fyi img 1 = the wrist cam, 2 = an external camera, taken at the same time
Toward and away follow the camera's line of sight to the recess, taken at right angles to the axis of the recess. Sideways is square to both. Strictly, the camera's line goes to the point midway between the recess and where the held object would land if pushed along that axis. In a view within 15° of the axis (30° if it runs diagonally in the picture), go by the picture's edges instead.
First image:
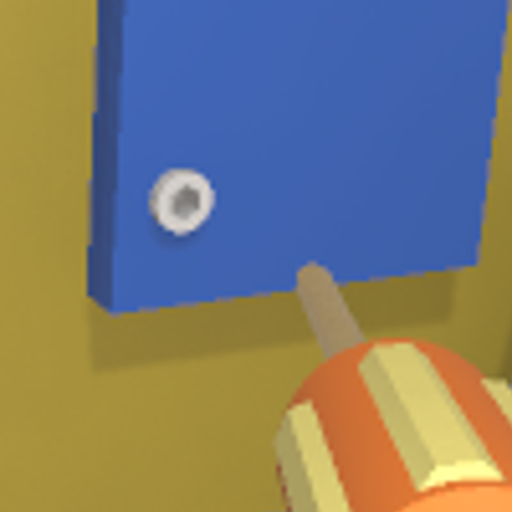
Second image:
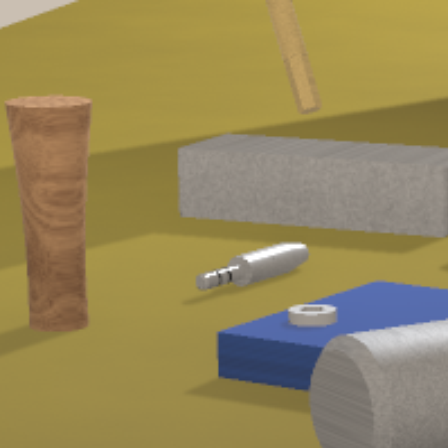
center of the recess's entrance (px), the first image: (184, 202)
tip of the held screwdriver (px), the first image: (312, 279)
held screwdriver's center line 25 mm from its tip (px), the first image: (331, 320)
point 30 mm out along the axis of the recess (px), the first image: (290, 273)
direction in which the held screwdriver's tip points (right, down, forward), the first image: [0.00, -0.25, 0.97]
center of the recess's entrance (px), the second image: (312, 309)
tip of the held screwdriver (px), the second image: (310, 110)
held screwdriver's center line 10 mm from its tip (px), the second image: (295, 58)
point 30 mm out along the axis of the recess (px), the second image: (309, 147)
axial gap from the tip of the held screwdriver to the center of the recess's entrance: 36.4 mm
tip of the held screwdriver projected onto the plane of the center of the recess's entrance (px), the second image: (313, 307)
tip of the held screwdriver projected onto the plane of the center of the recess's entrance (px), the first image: (180, 192)
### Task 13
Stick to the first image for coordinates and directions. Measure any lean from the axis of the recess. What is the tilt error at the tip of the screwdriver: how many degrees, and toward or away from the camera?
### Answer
27° away from the camera
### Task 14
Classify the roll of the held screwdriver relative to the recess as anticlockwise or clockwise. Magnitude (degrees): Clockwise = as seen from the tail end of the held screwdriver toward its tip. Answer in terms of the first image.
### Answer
Can't tell exactly from this view: somewhere between 15° clockwise and 29° anticlockwise. I'd look again from closer, or from another side.
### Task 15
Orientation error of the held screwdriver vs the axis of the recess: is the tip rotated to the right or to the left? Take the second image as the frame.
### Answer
right
